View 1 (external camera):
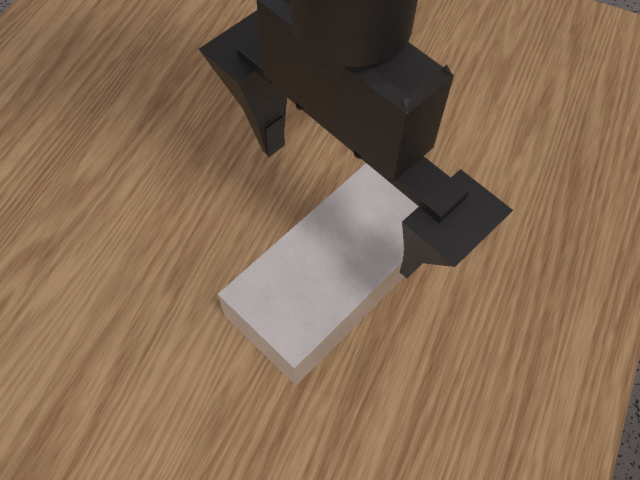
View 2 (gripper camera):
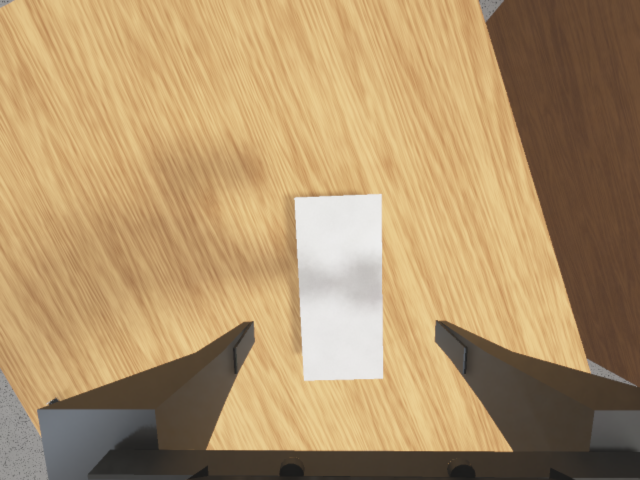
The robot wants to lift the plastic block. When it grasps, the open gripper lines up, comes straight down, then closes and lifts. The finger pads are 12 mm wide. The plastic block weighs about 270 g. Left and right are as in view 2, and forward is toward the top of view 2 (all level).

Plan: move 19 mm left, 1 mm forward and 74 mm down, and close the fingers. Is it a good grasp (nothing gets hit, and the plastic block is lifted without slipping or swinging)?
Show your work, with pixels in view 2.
Open fingertips: [258, 286] and [369, 285]
Their height above the table: 11 mm
Way in: a finger hits the plastic block at [376, 287].
Answer: No.
